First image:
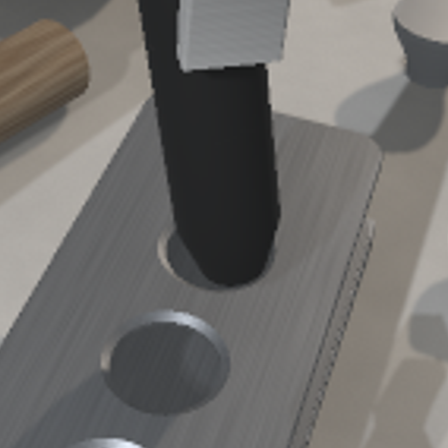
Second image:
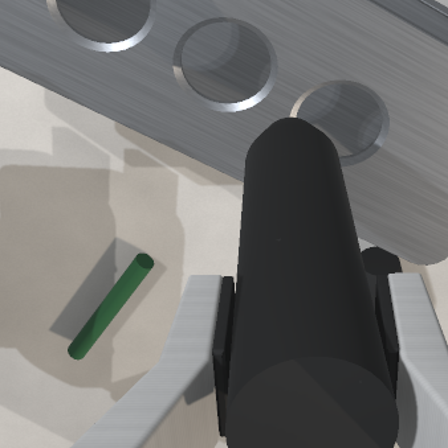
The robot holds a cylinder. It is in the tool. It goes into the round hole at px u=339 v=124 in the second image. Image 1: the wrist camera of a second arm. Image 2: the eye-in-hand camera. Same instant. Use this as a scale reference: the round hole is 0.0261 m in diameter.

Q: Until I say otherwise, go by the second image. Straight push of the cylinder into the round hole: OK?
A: No. Tilt the cylinder's back end 3 degrees to the left and 8 degrees away from the viewer, pivoting on its tip. Move the cylinder 14.4 mm to the right. Then slide it straight in.

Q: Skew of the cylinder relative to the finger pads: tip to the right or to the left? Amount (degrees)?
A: left, 3 degrees
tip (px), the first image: [233, 261]
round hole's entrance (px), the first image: [216, 247]
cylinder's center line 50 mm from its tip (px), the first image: [212, 100]
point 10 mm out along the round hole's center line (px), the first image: [218, 220]
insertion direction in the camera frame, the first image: [-0.05, 0.80, 0.60]
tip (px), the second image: [290, 143]
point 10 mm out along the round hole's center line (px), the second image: [340, 142]
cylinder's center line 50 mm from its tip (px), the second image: [297, 235]
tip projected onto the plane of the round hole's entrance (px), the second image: [291, 125]
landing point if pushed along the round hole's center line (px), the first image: [230, 289]
